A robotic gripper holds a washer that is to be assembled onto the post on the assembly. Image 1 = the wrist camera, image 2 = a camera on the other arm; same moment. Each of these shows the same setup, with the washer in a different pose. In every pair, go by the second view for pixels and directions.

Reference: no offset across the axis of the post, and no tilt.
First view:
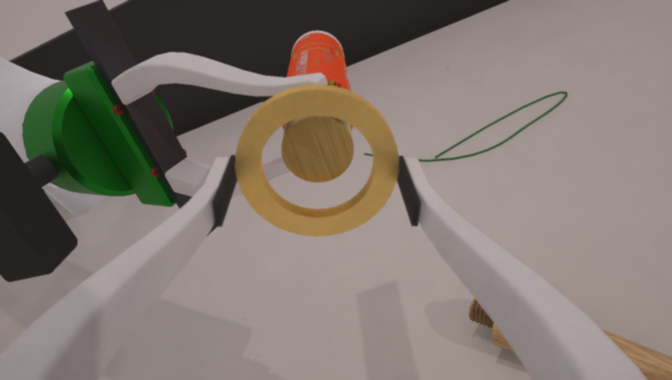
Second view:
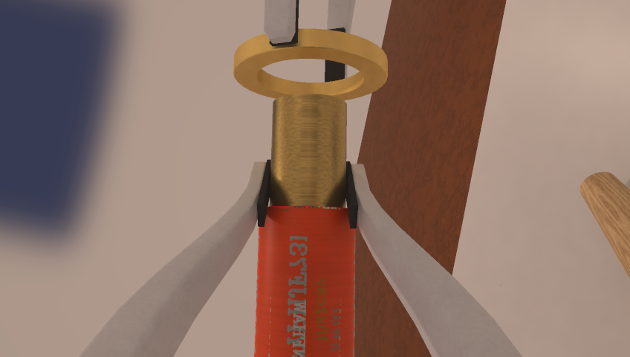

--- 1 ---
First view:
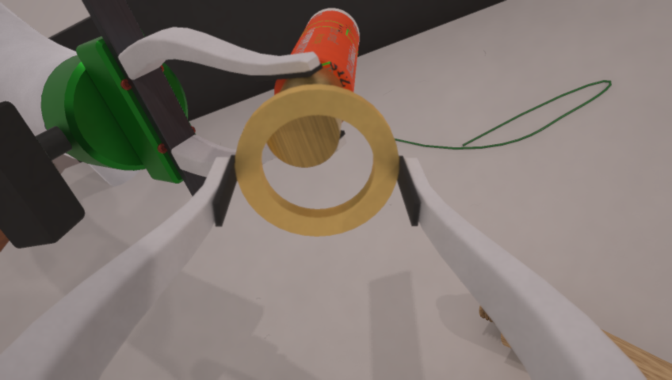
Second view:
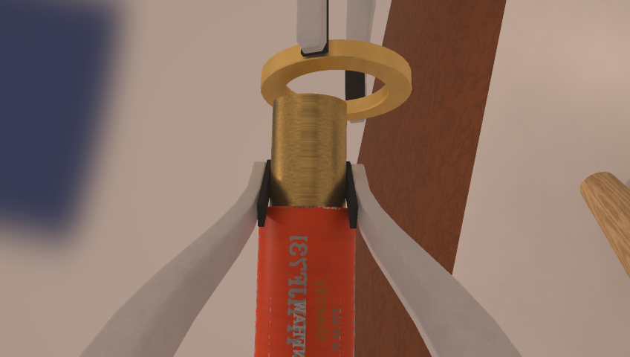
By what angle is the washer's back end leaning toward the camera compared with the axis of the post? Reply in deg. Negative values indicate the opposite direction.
-6.2
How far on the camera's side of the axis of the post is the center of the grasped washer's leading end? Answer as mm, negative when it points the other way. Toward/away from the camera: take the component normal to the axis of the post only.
-3
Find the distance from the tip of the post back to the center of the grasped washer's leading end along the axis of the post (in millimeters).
4 mm
